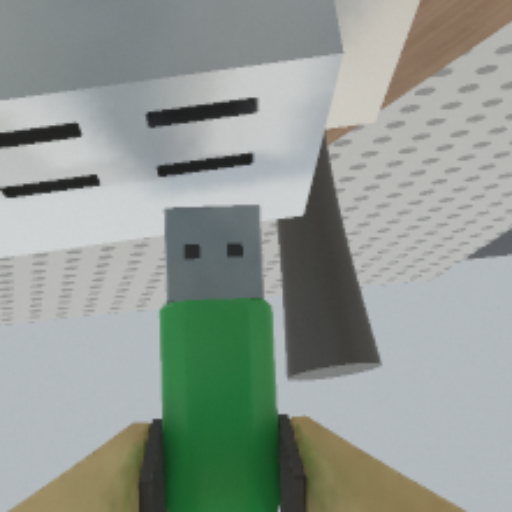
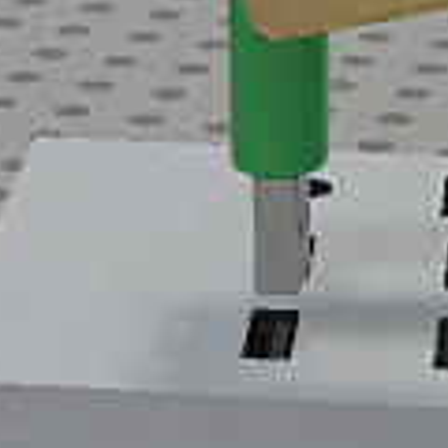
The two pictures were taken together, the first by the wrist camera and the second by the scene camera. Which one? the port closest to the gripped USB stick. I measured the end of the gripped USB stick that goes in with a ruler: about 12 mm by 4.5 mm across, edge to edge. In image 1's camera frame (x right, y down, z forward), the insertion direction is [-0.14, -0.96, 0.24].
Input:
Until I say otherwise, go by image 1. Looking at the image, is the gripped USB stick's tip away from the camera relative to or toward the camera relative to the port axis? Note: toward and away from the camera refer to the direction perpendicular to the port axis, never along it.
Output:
toward
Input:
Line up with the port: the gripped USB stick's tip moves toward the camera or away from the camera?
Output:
away
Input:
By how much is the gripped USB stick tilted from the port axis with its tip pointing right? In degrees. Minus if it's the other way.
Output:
6
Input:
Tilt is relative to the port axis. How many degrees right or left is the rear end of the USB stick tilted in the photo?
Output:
6° left.
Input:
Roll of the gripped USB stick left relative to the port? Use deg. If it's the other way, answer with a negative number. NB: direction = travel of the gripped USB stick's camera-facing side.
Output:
0
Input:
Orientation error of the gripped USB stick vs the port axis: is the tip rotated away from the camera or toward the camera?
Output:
toward
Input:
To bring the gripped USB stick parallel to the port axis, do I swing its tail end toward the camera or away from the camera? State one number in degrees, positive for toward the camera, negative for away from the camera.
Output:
2
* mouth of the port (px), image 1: (205, 165)
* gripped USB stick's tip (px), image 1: (212, 209)
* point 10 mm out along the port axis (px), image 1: (216, 240)
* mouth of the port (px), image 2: (271, 334)
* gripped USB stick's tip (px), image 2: (282, 277)
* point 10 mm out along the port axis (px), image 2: (273, 241)
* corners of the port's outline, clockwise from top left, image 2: (252, 308), (301, 310), (290, 361), (240, 358)
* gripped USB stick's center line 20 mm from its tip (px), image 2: (279, 79)
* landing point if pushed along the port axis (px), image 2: (281, 334)
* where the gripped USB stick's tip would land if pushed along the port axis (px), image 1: (205, 162)
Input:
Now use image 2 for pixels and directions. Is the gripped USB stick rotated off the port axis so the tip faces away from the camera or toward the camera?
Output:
toward
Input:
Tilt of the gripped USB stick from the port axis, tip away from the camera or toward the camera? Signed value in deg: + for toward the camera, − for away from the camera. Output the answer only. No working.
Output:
6
